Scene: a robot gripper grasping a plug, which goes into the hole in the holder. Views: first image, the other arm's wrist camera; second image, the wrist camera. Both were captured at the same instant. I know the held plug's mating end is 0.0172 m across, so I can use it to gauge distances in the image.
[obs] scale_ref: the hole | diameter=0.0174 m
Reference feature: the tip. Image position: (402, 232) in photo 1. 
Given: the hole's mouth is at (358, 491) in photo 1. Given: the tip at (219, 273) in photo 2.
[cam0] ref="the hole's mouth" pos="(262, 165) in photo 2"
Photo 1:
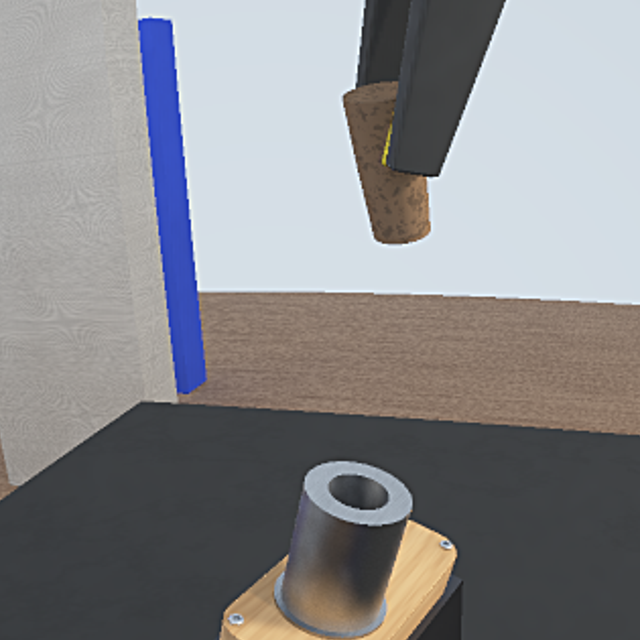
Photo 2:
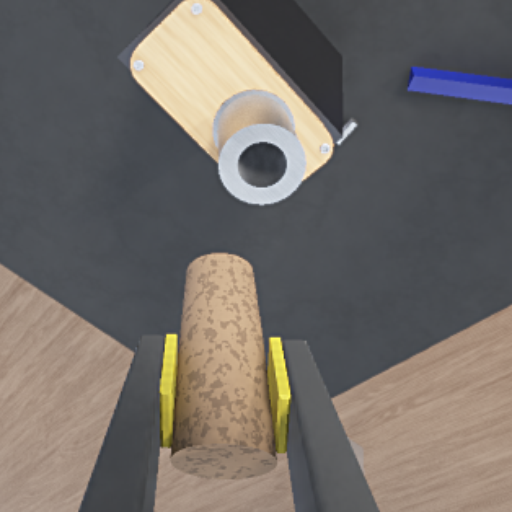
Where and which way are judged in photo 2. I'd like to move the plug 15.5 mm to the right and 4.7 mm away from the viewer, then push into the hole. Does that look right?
No. Swing the plug's rear end 3° to the right and 22° toward the viewer, pivoting on its tip. Then make that move, and guide it straight in.
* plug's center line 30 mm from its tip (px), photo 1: (384, 122)
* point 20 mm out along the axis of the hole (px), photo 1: (374, 429)
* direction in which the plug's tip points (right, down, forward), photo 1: [0.20, 0.77, 0.60]
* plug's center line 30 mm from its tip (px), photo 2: (222, 413)
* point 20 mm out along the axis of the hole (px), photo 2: (268, 189)
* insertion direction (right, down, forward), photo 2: [0.05, -0.34, 0.94]
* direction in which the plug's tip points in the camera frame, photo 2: [0.04, -0.67, 0.75]
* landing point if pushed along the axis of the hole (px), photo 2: (216, 158)
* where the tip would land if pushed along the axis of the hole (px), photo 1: (348, 460)
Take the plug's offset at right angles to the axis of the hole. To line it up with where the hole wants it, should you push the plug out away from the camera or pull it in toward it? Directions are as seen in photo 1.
Pull in
